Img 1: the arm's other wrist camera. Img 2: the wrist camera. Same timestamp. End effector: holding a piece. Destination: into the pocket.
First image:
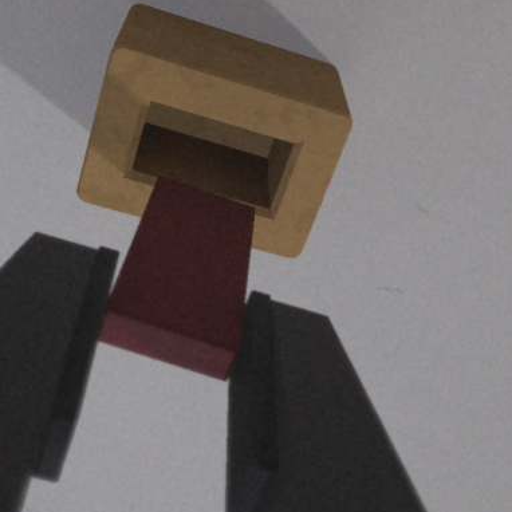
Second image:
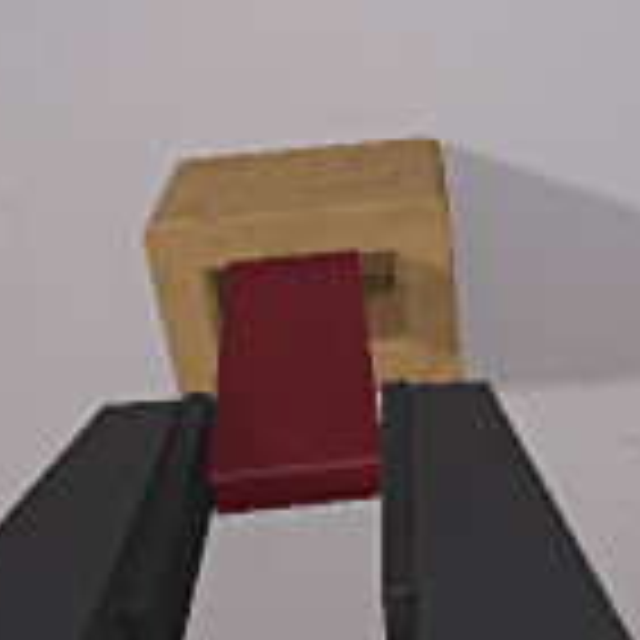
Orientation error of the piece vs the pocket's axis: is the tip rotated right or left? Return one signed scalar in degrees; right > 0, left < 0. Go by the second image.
-5
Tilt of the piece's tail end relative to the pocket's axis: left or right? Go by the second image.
Right
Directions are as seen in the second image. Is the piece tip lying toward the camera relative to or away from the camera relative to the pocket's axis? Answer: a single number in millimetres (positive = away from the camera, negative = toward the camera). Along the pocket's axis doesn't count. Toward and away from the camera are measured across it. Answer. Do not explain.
-5.7
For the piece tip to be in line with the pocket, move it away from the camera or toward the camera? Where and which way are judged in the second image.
Away
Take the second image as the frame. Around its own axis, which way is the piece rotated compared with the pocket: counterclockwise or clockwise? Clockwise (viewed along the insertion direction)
Clockwise
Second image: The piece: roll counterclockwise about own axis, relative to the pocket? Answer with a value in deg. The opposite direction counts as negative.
-2
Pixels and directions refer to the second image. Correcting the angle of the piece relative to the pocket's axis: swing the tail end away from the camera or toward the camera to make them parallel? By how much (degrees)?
2 degrees toward
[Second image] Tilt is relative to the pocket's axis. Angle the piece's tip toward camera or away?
away
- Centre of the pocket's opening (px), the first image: (212, 159)
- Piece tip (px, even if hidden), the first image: (203, 204)
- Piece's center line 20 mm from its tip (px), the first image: (187, 266)
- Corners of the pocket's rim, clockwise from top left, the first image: (149, 103), (294, 146), (270, 212), (130, 173)
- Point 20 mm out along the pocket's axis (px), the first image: (206, 226)
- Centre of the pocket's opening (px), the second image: (308, 309)
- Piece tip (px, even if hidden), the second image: (295, 271)
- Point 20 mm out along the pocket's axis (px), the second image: (295, 399)
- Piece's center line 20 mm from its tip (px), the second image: (297, 367)
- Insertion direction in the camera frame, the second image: [-0.02, -0.50, 0.87]
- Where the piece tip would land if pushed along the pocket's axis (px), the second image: (296, 263)
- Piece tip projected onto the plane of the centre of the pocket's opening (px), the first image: (203, 197)
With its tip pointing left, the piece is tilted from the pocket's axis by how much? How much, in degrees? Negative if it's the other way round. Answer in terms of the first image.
-3
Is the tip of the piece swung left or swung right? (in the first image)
It's swung right.
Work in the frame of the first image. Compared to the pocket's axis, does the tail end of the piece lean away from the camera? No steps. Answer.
No
